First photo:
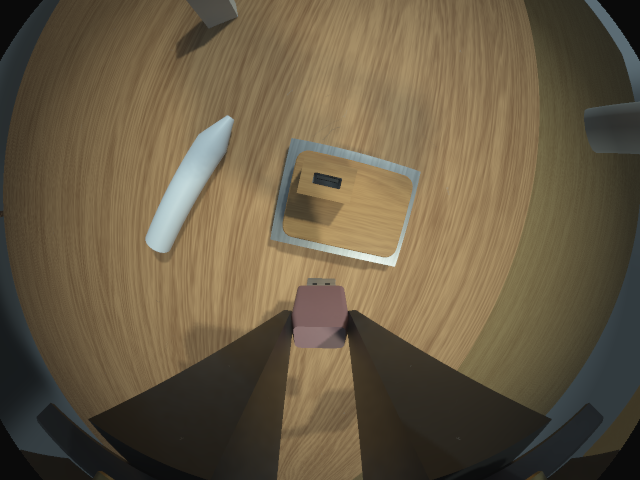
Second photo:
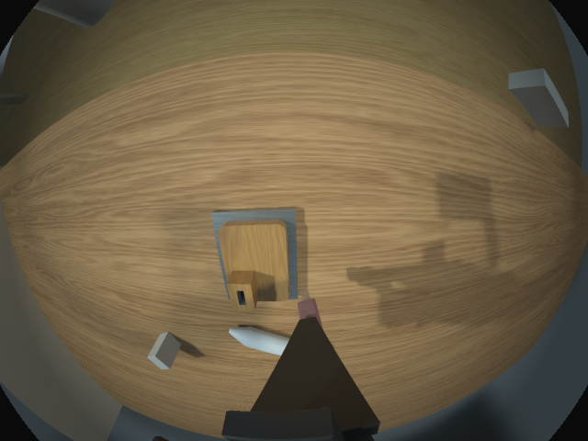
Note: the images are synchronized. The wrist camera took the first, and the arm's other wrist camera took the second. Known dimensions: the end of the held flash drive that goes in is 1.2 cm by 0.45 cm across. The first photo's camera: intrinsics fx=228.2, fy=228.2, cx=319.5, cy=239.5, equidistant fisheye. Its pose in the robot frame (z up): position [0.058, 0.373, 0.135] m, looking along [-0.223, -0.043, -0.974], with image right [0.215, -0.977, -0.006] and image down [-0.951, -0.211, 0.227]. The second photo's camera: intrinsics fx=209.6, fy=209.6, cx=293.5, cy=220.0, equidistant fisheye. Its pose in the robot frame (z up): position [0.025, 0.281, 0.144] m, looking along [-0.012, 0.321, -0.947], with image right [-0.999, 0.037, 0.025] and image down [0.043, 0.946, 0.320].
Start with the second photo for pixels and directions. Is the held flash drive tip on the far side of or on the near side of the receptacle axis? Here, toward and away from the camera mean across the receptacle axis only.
Near side
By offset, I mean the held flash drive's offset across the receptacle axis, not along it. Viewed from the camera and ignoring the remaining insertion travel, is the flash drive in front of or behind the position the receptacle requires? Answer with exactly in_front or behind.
in_front
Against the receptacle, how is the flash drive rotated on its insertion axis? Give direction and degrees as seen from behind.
Anticlockwise 13°
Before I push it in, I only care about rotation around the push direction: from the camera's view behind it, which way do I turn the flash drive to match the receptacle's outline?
Clockwise
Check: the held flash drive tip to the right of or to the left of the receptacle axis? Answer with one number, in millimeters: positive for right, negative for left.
+41
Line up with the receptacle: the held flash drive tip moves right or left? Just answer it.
Left
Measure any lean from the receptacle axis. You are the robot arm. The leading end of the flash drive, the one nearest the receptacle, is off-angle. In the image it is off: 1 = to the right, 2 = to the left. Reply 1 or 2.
2
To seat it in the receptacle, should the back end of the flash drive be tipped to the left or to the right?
left
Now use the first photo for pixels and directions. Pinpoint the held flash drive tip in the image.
(321,282)
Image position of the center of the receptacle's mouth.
(327,180)
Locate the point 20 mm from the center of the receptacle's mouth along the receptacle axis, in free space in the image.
(328,179)
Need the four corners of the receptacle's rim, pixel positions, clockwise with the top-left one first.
(314,172), (342,178), (339,189), (311,183)
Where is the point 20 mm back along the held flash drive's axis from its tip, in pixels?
(320,307)
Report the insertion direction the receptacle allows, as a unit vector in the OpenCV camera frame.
[0.01, -0.23, 0.97]
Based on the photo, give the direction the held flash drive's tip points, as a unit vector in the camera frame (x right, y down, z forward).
[0.02, -0.28, 0.96]
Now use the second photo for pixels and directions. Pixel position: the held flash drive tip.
(306,297)
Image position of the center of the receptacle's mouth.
(241,298)
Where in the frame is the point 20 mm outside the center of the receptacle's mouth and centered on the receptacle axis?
(235,318)
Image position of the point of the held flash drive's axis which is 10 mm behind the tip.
(308,308)
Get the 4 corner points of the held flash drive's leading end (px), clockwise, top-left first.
(300,291), (307,289), (311,303), (304,304)
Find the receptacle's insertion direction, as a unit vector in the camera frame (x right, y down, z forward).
[-0.03, -0.32, 0.95]
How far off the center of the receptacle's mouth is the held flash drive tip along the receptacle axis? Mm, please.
9 mm
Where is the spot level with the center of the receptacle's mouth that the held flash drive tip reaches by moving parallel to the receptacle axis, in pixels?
(305,288)
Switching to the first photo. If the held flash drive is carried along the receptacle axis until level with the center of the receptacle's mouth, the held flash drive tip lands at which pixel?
(321,275)
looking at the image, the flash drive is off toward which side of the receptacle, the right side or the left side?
the left side
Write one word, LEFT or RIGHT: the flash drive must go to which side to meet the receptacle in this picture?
RIGHT
